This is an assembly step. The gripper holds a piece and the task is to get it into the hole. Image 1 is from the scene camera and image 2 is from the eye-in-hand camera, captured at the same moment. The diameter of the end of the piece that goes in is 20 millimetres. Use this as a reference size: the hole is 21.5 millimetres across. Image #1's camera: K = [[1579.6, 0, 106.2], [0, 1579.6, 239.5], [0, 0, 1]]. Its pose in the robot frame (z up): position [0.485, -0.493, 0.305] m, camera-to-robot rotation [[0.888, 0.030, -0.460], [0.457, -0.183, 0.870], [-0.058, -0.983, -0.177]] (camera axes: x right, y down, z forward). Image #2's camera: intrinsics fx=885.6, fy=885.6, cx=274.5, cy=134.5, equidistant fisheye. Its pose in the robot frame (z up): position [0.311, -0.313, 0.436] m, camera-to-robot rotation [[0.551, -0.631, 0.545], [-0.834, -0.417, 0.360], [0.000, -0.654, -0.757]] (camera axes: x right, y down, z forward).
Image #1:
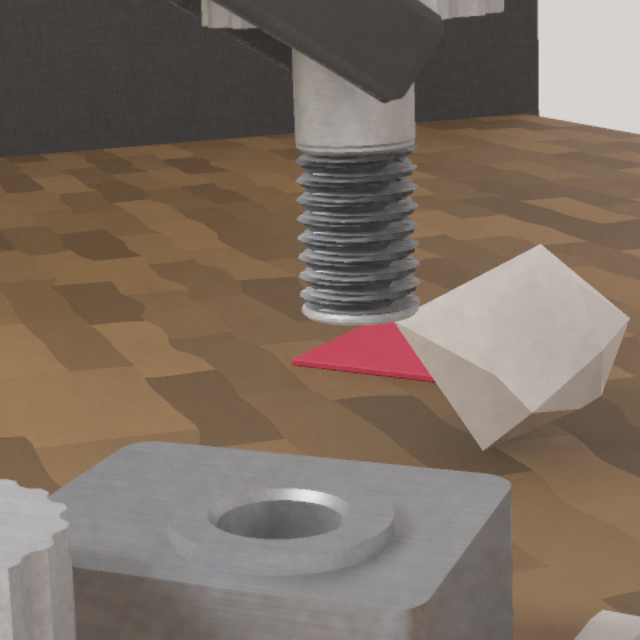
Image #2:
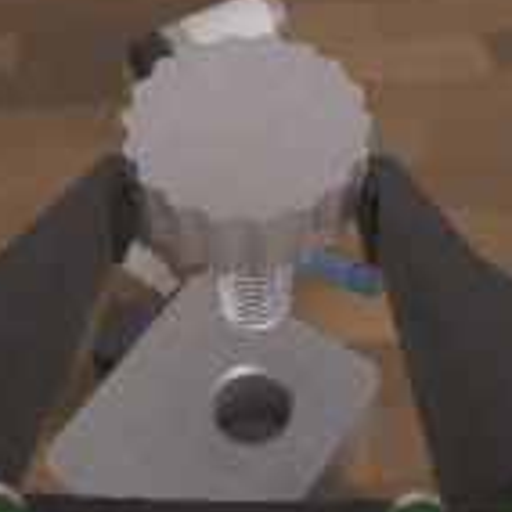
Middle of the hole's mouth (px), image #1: (279,512)
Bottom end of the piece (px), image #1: (360,312)
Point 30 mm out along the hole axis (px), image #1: (272,341)
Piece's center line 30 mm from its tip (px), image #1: (354,133)
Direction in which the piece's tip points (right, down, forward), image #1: [0.06, 0.98, 0.18]
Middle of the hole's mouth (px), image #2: (251,405)
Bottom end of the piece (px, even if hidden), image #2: (252,297)
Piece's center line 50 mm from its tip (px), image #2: (247,173)
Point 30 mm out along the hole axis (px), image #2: (249,357)
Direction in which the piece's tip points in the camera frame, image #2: [0.00, 0.65, 0.76]
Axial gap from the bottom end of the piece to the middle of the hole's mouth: 34 mm
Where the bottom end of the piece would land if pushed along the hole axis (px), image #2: (255,357)
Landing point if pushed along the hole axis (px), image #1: (366,506)

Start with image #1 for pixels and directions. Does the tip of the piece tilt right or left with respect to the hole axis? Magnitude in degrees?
0°

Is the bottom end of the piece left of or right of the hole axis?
Right

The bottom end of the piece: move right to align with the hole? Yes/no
No

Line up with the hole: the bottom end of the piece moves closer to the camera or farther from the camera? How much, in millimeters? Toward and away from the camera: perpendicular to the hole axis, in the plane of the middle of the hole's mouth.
Closer, 3 mm

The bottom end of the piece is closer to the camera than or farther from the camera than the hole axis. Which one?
Farther
